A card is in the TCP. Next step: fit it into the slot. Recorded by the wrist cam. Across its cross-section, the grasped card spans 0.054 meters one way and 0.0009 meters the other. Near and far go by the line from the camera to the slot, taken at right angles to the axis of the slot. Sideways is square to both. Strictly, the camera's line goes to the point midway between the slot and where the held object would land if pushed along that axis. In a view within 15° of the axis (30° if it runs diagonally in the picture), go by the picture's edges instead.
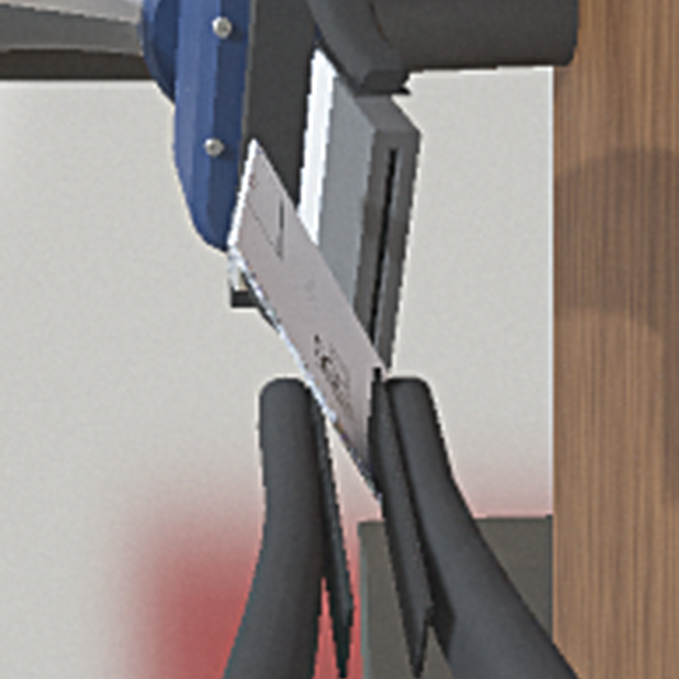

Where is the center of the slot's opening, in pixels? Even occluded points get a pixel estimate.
(378, 287)
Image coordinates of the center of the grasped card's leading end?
(327, 270)
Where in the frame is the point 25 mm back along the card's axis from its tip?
(330, 305)
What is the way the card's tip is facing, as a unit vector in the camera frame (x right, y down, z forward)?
[0.08, -0.23, 0.97]
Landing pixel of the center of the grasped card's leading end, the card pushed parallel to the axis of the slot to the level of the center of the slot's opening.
(319, 253)
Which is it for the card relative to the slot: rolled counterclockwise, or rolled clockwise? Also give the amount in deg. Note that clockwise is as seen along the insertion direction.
33° counterclockwise
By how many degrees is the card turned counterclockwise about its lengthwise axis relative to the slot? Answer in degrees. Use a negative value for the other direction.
+33
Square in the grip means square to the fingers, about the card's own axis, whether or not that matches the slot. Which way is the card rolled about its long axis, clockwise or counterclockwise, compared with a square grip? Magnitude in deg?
30° counterclockwise
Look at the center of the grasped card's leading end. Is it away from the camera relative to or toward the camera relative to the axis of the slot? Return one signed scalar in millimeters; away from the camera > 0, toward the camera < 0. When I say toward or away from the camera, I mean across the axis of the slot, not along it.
-12.1
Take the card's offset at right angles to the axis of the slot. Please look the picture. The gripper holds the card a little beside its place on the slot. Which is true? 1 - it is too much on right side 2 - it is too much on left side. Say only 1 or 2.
2
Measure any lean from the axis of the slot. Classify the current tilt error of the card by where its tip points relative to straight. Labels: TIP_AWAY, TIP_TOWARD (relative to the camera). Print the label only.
TIP_AWAY
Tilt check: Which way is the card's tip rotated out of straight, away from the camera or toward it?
The tip is rotated 14° away from the camera.
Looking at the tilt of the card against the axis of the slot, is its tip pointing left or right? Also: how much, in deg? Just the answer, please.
4° right
